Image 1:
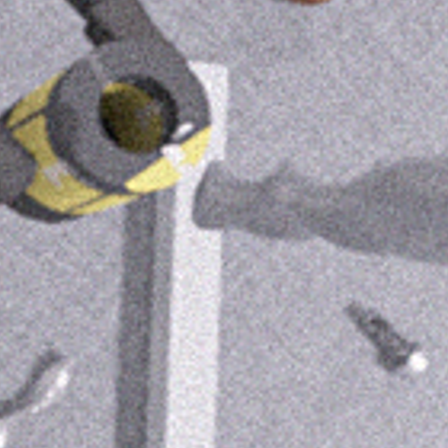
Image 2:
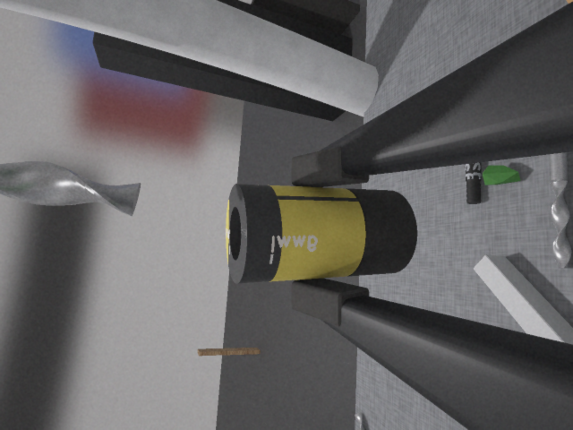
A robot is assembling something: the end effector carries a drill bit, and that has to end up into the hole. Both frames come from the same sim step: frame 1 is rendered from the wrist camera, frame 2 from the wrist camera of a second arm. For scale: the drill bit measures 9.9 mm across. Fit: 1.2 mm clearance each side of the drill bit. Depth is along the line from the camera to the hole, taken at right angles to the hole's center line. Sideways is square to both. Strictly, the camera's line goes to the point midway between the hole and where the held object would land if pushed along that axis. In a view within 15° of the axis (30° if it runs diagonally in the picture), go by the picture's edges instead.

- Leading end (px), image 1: (209,194)
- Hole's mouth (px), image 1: (139,114)
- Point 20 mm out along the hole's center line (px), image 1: (192,87)
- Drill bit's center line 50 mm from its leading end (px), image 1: (371,205)
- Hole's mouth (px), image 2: (234,233)
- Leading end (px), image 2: (136,199)
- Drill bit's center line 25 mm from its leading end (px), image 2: (16,178)
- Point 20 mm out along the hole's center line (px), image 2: (140,234)
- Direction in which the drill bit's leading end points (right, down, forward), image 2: [0.95, 0.17, 0.28]
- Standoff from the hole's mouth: 21.6 mm
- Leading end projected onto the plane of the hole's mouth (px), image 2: (225,201)
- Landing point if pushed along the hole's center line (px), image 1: (150,214)

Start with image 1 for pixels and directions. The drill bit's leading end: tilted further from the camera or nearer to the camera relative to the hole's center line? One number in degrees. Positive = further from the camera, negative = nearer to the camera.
8.1

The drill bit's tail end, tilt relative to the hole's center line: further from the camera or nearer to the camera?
Nearer

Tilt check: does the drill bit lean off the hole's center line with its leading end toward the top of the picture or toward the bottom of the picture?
Up
